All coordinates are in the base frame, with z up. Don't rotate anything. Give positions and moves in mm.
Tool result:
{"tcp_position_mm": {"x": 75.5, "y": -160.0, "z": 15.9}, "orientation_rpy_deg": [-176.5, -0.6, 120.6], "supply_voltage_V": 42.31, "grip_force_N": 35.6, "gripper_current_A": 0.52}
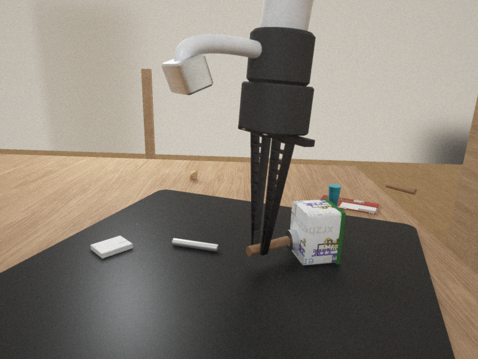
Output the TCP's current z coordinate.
15.9
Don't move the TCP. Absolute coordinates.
{"x": 75.5, "y": -160.0, "z": 15.9}
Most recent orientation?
[-176.5, -0.6, 120.6]
